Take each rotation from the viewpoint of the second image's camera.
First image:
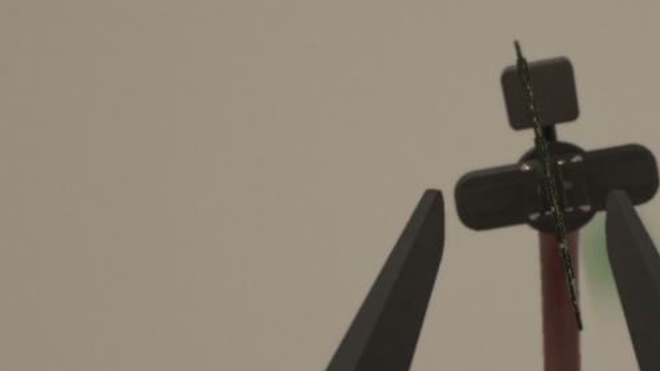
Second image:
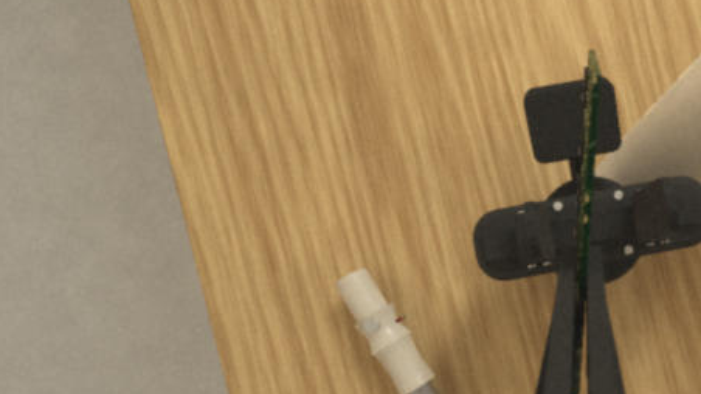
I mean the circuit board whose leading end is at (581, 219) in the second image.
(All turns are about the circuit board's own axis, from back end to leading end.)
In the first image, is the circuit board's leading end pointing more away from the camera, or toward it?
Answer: toward
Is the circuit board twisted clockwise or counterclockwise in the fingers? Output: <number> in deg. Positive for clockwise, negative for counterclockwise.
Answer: 3
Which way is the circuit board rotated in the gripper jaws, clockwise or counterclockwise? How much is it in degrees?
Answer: clockwise, 3°
